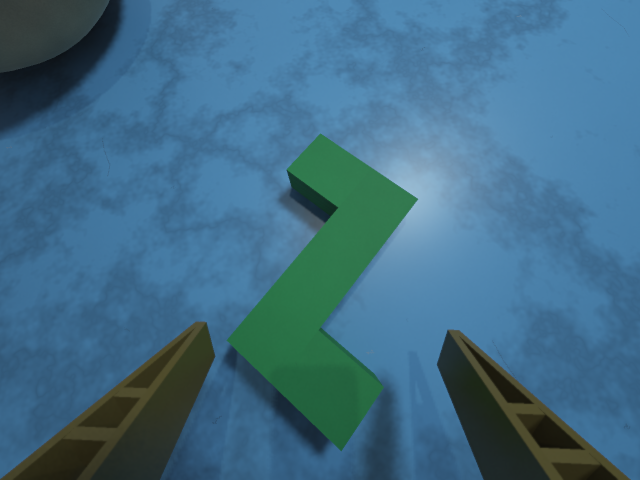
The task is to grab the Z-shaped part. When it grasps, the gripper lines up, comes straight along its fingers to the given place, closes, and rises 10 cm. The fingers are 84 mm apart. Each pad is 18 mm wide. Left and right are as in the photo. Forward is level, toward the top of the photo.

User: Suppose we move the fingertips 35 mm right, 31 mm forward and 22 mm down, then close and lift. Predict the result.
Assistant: A finger hits the Z-shaped part on the way in.

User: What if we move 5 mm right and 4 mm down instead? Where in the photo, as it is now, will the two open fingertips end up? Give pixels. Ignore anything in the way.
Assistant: (229, 338) and (451, 345)

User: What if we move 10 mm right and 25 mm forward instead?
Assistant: (244, 272) and (459, 277)

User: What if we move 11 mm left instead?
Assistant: (181, 339) and (410, 347)
